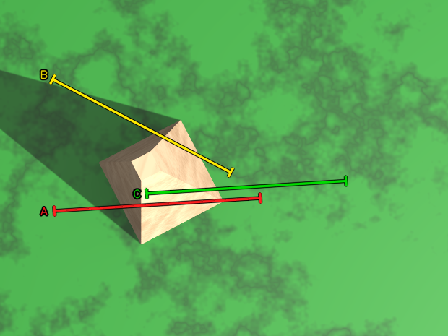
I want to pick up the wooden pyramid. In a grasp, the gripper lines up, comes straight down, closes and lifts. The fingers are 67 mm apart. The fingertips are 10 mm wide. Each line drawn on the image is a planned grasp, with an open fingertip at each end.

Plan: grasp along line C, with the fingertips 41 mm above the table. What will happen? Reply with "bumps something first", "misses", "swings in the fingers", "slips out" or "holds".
bumps something first
